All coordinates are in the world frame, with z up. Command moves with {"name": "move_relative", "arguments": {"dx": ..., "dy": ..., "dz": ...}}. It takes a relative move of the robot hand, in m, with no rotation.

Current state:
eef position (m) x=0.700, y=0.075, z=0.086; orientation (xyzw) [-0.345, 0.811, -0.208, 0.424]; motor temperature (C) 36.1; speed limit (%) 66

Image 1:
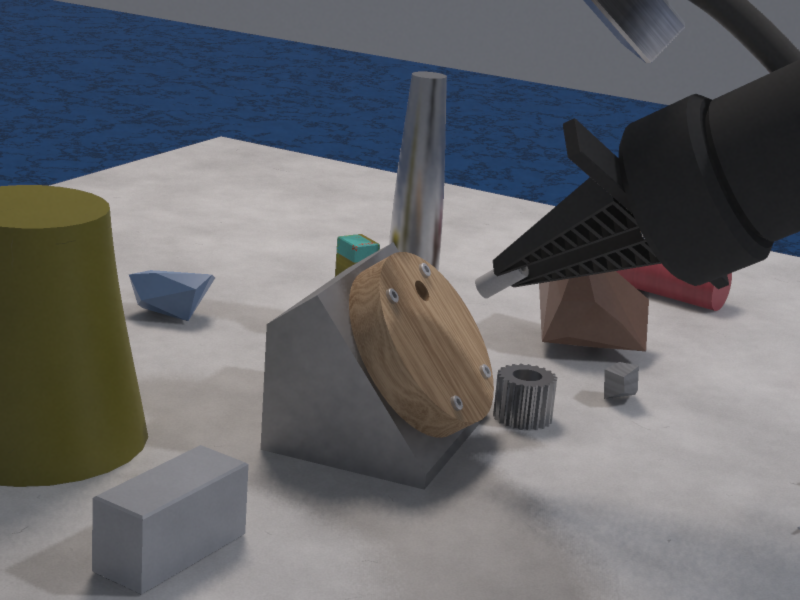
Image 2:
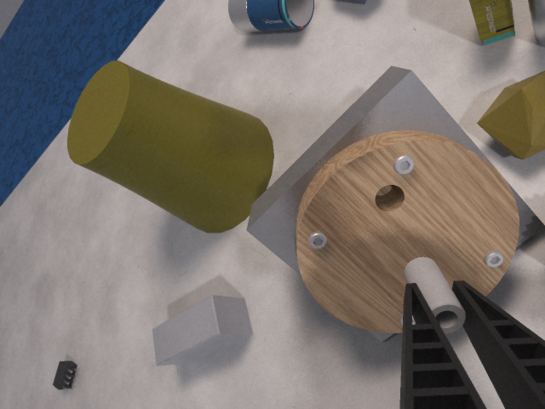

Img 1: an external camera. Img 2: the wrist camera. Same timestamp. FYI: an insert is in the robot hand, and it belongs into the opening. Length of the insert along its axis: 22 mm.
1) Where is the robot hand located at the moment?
x=0.700, y=0.075, z=0.086
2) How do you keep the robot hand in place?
{"name": "move_relative", "arguments": {"dx": 0.000, "dy": 0.000, "dz": 0.000}}
